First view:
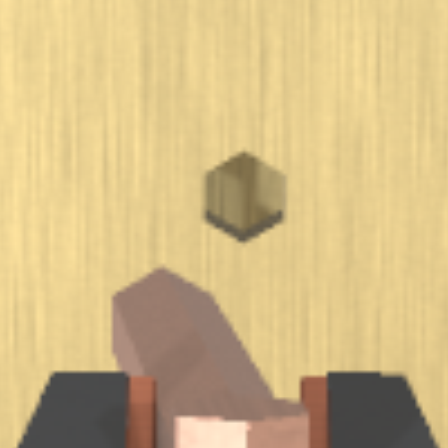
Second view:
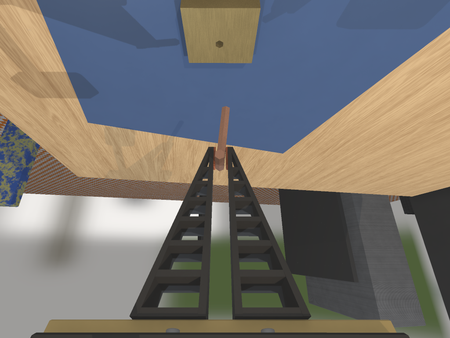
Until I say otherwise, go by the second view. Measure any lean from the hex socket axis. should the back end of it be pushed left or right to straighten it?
right
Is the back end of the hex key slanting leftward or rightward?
It slants leftward.
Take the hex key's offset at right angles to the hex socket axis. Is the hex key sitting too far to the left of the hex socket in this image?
No
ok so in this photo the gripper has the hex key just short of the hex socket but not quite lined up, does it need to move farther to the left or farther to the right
farther to the left
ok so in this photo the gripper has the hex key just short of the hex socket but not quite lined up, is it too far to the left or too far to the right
too far to the right
